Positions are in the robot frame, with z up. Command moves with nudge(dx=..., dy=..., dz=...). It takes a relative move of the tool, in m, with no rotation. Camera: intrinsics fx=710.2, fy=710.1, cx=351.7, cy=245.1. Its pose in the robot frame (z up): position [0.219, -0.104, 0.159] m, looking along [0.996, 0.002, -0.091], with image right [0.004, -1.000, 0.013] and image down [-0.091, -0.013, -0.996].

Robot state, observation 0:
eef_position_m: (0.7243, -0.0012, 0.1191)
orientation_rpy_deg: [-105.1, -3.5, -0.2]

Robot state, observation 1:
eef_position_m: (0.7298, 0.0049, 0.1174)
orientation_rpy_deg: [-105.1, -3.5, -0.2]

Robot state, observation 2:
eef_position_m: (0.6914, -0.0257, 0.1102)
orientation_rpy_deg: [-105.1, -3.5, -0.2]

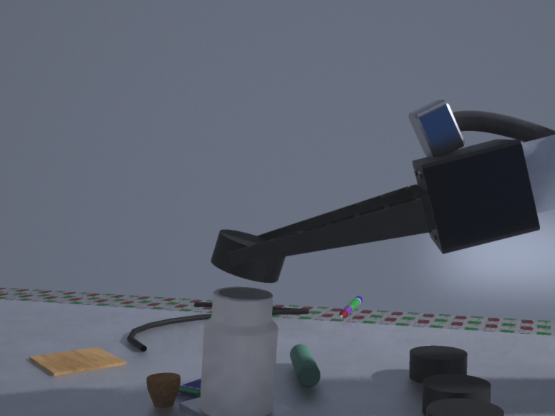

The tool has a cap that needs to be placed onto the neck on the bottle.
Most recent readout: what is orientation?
[-105.1, -3.5, -0.2]
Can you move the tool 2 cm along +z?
nudge(dx=0.0000, dy=0.0000, dz=0.0200)
